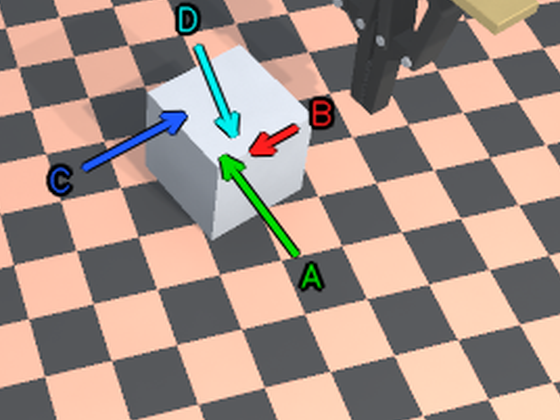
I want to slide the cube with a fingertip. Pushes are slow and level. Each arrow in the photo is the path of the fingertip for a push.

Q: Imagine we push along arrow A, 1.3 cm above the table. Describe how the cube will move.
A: It slides along with almost no turn.
